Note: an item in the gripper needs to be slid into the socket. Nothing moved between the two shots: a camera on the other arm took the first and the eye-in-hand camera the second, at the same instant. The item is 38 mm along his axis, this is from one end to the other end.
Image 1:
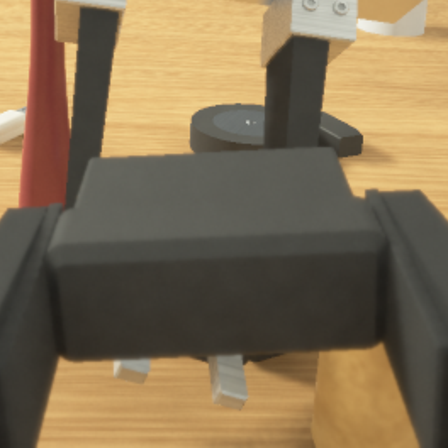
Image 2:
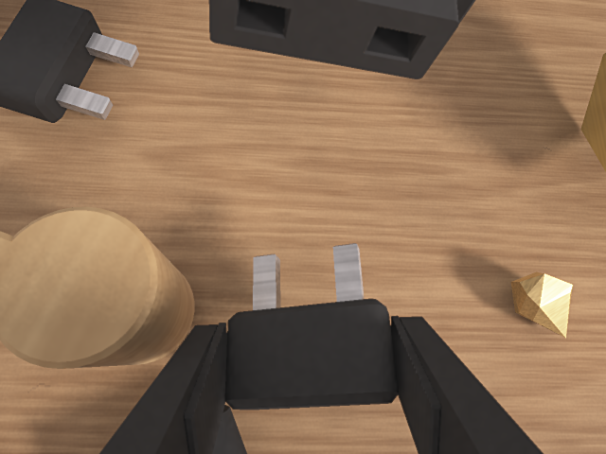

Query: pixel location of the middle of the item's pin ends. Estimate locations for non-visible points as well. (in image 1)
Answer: [182, 389]

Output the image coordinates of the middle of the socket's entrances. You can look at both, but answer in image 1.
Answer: [213, 192]

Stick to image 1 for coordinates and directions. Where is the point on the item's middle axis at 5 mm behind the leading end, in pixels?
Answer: [180, 370]

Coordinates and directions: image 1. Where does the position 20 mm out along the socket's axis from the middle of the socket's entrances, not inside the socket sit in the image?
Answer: [211, 141]

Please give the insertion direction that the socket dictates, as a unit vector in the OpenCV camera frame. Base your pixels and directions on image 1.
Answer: [0.01, 0.28, -0.96]

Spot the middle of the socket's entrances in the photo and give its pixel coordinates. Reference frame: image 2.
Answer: [329, 32]

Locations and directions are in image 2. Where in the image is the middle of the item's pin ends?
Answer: [305, 251]

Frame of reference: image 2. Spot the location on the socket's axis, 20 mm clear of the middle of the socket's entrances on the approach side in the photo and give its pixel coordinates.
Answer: [325, 140]

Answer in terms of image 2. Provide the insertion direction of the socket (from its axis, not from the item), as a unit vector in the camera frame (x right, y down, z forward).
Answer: [0.05, -0.94, 0.33]

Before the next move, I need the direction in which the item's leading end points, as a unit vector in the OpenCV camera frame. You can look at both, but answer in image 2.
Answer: [-0.03, -0.91, 0.42]

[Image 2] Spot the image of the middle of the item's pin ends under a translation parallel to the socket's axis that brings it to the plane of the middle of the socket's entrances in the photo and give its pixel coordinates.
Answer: [309, 182]

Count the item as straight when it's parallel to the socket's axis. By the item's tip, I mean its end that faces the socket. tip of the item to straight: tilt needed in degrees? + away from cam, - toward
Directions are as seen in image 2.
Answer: -5°

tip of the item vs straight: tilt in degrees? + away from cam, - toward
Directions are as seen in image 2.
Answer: +5°

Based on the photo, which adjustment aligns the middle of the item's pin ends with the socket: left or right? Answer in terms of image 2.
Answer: Right

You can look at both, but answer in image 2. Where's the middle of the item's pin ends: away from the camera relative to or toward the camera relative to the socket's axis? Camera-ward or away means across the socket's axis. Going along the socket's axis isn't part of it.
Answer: Away

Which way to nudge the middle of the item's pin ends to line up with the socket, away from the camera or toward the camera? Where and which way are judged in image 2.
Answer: Toward

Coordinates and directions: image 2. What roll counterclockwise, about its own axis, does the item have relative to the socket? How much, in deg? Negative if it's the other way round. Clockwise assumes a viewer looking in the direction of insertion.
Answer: 26

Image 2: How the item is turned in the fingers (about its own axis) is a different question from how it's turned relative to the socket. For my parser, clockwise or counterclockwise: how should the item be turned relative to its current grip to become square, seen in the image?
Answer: clockwise

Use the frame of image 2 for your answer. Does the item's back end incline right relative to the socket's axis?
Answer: Yes

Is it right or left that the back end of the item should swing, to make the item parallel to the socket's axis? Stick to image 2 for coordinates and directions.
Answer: Left

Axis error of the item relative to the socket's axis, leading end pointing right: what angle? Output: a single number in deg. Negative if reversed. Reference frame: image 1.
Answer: 4

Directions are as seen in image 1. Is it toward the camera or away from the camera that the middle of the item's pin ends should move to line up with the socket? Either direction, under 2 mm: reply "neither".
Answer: Toward

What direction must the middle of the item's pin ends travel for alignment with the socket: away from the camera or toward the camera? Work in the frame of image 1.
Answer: Toward

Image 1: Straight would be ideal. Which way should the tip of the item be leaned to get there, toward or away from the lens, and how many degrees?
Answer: Toward the lens, 6°
